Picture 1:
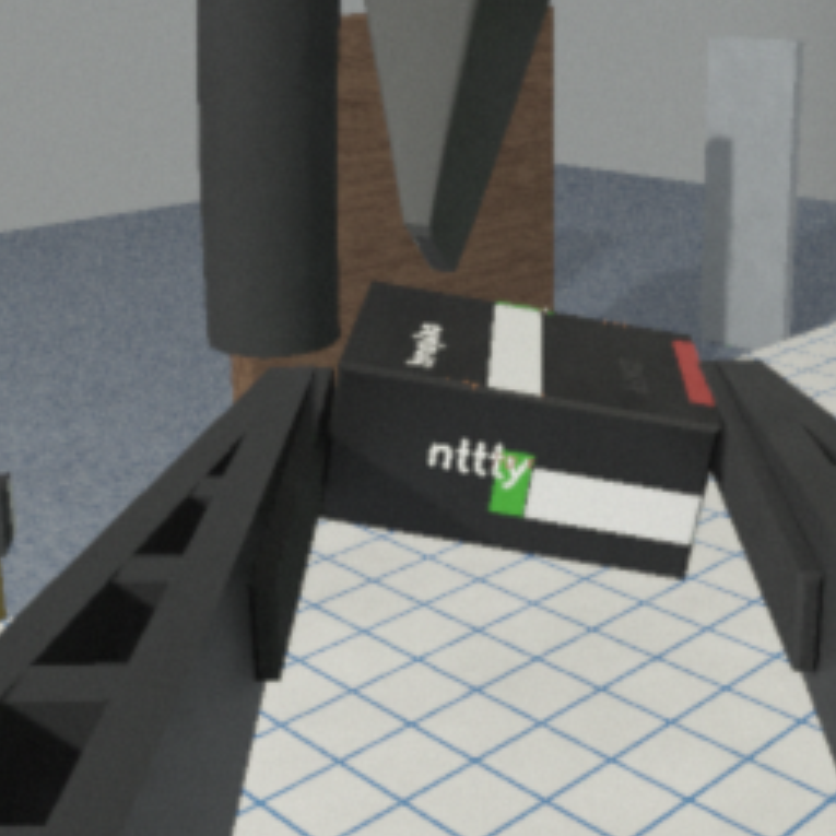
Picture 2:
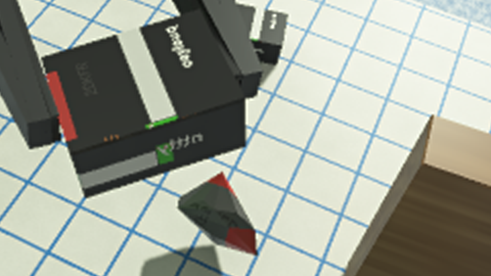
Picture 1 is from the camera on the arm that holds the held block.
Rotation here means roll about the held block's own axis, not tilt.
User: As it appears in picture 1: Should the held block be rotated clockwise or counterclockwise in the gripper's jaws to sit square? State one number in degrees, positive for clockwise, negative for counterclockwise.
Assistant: -10
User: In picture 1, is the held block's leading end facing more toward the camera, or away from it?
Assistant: away
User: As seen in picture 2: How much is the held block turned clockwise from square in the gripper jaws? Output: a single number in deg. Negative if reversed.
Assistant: -10
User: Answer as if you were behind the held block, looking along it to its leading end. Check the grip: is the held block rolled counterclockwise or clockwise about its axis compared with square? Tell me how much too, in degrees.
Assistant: clockwise, 10°
